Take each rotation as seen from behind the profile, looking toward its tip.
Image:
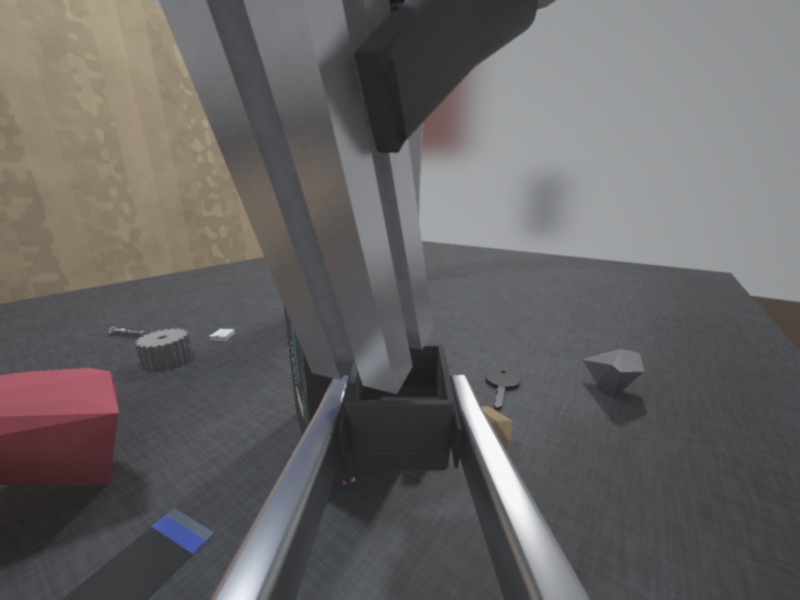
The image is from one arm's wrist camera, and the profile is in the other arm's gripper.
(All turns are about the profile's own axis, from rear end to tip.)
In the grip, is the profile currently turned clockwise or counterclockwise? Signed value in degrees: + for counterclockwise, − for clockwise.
-2.9
